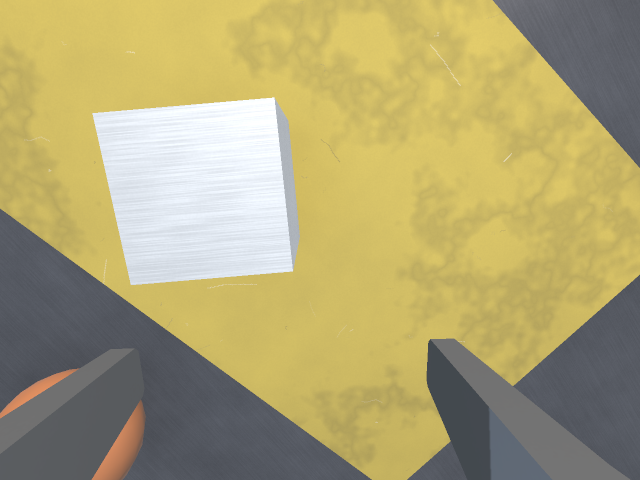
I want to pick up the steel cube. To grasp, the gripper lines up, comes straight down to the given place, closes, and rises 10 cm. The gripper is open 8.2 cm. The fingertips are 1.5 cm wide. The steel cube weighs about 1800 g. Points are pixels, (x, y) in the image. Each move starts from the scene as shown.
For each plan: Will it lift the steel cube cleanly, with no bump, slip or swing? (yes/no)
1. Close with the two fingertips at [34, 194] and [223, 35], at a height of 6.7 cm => no
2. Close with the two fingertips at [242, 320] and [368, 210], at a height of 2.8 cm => no
